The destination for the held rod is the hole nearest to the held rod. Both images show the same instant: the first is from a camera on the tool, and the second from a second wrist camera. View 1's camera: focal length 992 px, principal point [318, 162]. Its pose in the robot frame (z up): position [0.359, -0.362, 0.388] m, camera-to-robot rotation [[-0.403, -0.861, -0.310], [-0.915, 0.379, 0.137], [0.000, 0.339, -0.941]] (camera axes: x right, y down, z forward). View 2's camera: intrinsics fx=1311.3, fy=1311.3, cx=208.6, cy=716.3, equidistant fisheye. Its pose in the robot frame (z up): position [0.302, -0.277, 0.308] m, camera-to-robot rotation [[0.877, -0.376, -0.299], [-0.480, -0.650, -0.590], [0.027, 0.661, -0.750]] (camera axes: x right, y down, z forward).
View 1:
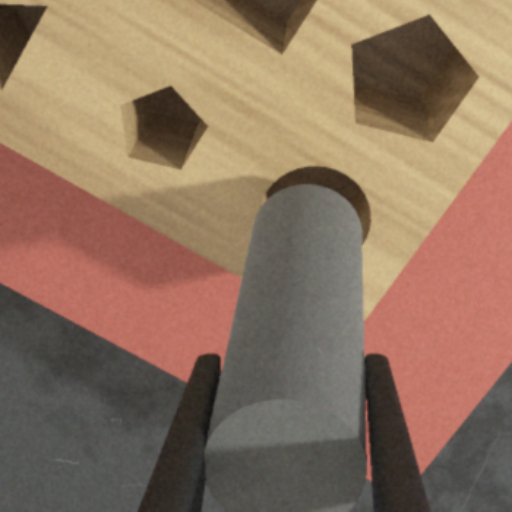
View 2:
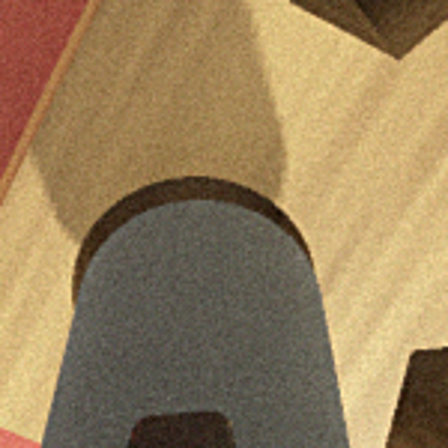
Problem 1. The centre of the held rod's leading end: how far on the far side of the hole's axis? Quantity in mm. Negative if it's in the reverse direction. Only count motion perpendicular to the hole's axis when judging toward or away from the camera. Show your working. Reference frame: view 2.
View 2: tip at [200, 316], hole at [193, 291]
View 1: tip at [307, 234], hole at [315, 218]
Let g be the gap along the axis, d the offset away from view 2's camera, and s the offset to the right in view 2
s ≈ 0.5 mm
In view 2 it looks 2.5 mm out along the axis: 0.39 g + 0.92 d = 2.5
In view 1 it looks -1.6 mm across the axis (right is positive): 1.0 d + 0.04 s = -1.6
Solving: g = 10.2 mm, d = -1.6 mm
Answer: -1.6

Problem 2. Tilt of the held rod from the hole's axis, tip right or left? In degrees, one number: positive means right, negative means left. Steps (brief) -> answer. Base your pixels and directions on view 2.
Tip at [200, 316]
10 mm back along its center line: [199, 357]
If it were straight, that would be at [202, 360]
The difference has a component of 3.5 px left
At about 11.03 px/mm, that's 3.5 / 11.03 = 0.3 mm
Its back end leans asin(0.3 / 10) = 2° that way, so its tip points right
Answer: 2

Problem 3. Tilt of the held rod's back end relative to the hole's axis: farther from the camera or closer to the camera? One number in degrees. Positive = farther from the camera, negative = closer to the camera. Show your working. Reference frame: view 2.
Tip at [200, 316]
10 mm back along its center line: [199, 357]
If it were straight, that would be at [202, 360]
The difference has a component of 2.9 px closer to the camera
At about 9.81 px/mm, that's 2.9 / 9.81 = 0.3 mm
Its back end leans asin(0.3 / 10) = 2° that way, so its tip points farther from the camera
Answer: -2
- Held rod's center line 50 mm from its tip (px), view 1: [295, 361]
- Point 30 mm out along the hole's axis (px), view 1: [314, 277]
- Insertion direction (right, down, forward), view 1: [0.00, -0.34, 0.94]
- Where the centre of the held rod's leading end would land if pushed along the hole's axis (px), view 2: [198, 276]
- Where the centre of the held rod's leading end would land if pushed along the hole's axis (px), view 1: [307, 216]
